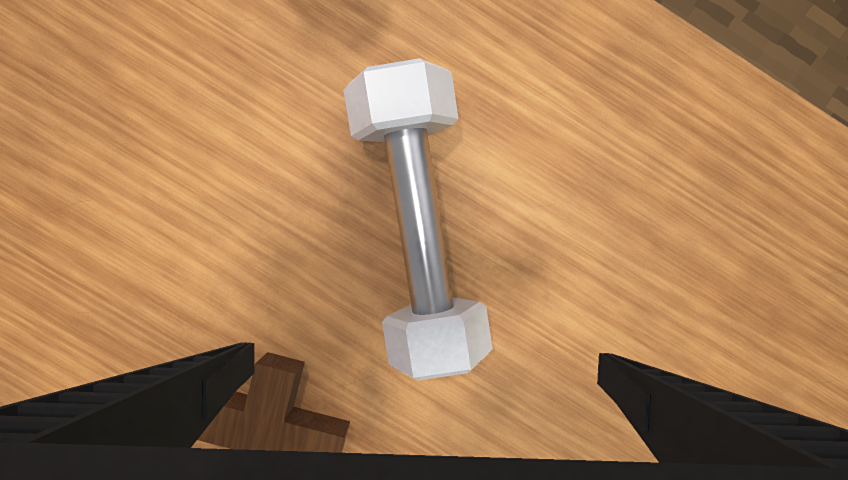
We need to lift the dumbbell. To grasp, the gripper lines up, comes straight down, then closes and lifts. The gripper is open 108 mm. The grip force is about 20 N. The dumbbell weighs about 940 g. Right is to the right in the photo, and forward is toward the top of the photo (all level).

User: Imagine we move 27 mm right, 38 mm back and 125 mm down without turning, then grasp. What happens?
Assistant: It slips out as the fingers close.
